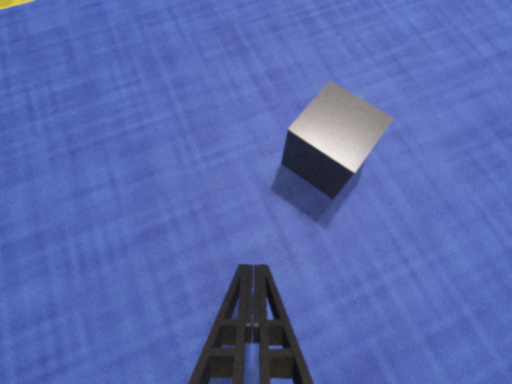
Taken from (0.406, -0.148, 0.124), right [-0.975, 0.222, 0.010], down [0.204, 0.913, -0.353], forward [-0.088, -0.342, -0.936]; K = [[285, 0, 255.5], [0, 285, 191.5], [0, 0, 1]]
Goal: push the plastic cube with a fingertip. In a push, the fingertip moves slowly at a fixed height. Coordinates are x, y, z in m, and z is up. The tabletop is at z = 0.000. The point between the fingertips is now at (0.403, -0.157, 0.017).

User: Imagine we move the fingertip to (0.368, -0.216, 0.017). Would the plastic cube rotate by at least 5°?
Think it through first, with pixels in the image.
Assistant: The push goes from (253, 272) to (301, 120).
In the image, it goes mostly up.
The center of mass is at (331, 143).
The push's line passes left of the center of mass.
Pushing up, left of the center of mass, turns it clockwise.
Answer: Yes
